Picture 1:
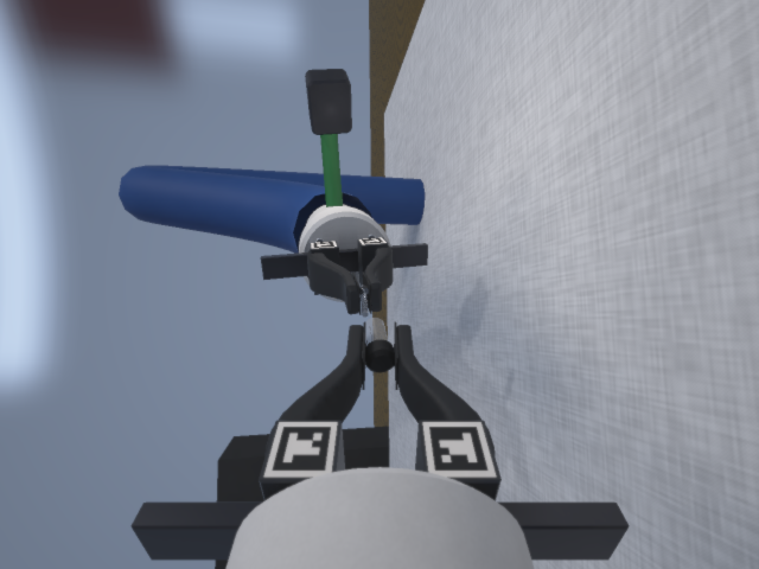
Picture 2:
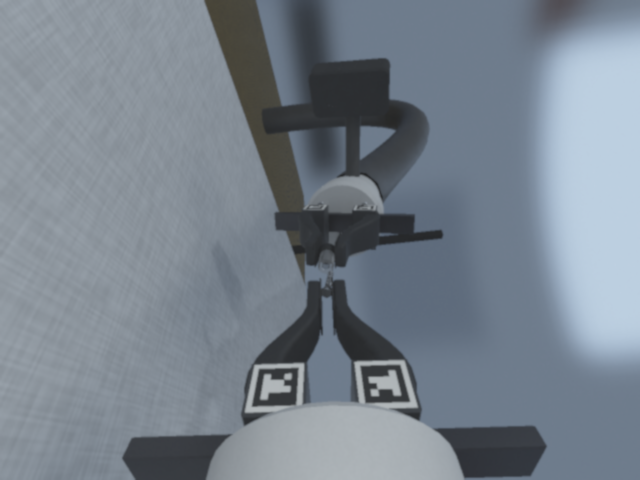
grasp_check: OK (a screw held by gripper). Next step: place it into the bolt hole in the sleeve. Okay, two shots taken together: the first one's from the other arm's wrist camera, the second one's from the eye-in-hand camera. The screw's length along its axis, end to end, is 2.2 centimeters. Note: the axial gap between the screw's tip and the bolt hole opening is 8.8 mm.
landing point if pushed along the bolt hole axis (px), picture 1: (367, 326)
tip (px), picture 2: (330, 273)
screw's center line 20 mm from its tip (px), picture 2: (326, 291)
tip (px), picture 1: (365, 314)
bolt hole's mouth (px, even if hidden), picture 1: (374, 325)
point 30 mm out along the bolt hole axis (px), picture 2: (322, 292)
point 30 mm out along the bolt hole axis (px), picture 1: (367, 289)
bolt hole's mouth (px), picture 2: (325, 266)
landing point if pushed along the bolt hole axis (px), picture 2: (331, 266)
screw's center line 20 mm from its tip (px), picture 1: (363, 291)
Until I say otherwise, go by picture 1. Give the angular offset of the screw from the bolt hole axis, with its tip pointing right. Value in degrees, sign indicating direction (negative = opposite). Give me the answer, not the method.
-3
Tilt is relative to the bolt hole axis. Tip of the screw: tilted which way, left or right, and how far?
3° to the left
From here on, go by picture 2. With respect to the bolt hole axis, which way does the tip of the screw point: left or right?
right
